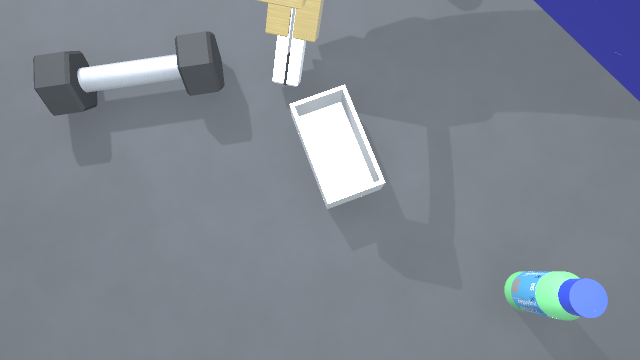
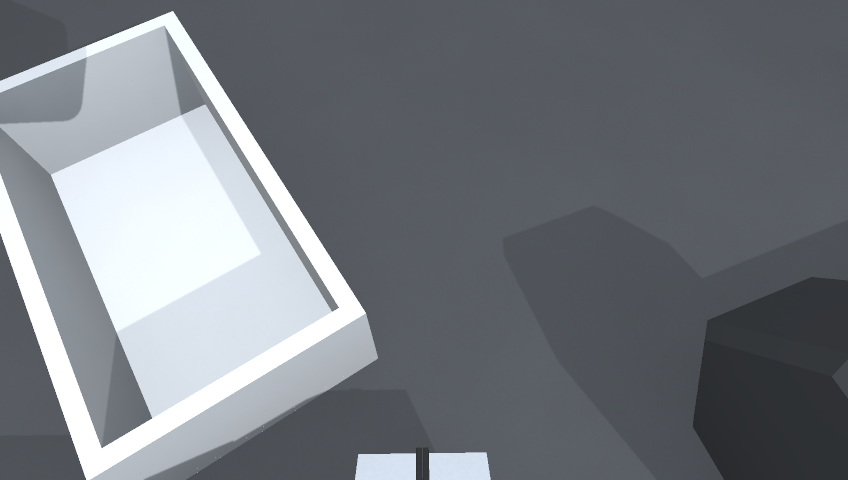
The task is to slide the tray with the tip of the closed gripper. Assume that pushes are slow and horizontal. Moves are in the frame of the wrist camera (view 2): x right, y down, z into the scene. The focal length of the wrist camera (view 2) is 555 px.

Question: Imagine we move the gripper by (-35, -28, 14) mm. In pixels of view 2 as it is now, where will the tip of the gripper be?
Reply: (274, 335)

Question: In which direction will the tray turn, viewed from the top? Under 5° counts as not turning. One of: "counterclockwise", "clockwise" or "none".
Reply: none

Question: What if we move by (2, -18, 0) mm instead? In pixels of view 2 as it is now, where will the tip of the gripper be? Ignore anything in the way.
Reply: (431, 391)

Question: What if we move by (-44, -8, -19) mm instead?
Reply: (176, 475)
